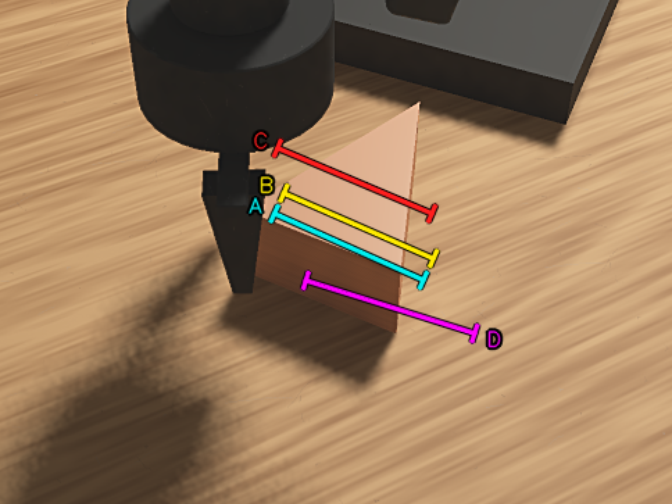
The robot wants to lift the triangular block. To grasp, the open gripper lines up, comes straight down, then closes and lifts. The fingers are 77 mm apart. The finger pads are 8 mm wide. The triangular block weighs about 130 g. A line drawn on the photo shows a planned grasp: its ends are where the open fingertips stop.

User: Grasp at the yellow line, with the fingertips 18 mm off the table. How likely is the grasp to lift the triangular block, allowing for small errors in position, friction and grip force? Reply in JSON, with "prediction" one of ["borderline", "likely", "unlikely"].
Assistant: {"prediction": "likely"}
